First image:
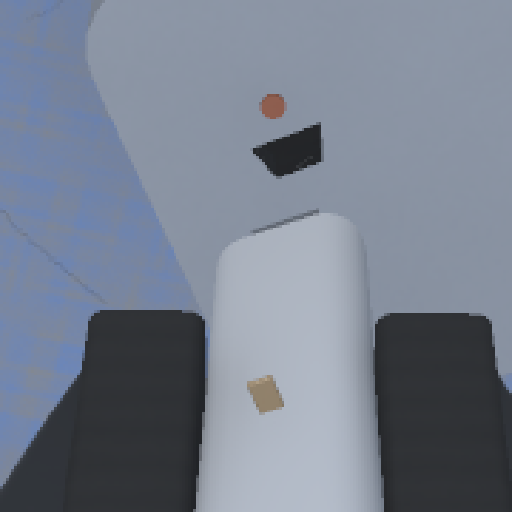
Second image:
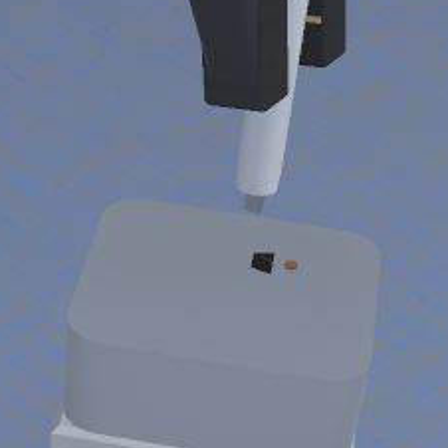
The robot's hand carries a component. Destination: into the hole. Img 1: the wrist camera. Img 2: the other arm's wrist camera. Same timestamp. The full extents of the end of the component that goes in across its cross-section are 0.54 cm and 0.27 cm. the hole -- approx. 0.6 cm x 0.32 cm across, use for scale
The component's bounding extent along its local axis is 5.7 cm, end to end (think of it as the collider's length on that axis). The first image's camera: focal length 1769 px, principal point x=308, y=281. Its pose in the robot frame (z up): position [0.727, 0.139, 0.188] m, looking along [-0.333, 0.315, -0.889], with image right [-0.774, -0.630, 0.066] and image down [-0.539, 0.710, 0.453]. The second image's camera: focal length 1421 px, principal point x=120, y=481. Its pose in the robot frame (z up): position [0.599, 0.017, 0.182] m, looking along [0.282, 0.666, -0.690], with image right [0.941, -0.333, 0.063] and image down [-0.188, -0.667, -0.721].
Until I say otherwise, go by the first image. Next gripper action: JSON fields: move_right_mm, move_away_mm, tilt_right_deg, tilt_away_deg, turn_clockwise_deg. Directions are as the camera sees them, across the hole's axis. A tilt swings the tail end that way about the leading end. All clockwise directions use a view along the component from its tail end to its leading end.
{"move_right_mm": 1.0, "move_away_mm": -2.9, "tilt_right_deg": 4, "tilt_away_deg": -1, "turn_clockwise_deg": -1}
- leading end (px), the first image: x=291, y=233
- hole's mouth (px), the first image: x=293, y=152
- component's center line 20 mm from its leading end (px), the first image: x=290, y=370
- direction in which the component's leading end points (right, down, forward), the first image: [0.00, -0.48, 0.88]
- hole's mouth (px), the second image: x=262, y=261
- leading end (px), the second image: x=254, y=205
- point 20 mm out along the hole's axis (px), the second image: x=280, y=146
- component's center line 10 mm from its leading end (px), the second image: x=263, y=144
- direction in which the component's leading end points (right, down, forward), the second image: [-0.07, 0.77, 0.64]
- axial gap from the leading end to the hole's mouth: 8.6 mm
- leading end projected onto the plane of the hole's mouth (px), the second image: x=246, y=253
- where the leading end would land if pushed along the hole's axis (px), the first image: x=285, y=187
